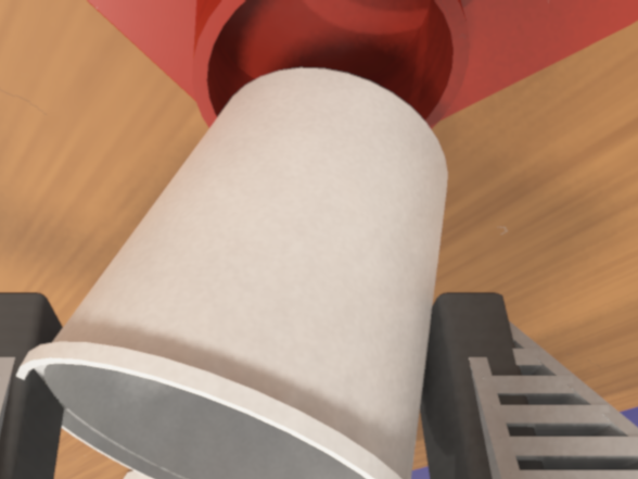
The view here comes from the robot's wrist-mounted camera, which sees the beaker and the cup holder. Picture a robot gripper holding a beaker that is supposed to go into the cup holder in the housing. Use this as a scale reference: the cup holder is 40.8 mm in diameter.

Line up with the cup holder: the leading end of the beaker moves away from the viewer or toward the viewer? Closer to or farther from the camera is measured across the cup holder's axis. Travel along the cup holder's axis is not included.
Toward

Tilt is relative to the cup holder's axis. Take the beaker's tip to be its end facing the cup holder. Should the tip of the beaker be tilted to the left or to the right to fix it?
The tip should be tilted to the left.

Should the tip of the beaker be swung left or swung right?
It should be swung left.
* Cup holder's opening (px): [327, 83]
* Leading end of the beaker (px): [327, 169]
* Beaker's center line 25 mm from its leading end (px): [278, 291]
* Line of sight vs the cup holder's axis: 41°
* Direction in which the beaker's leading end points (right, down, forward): [0.35, -0.83, 0.44]
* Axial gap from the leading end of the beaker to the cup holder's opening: 14.2 mm
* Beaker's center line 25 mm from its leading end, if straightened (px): [338, 299]
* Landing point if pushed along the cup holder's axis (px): [321, 108]
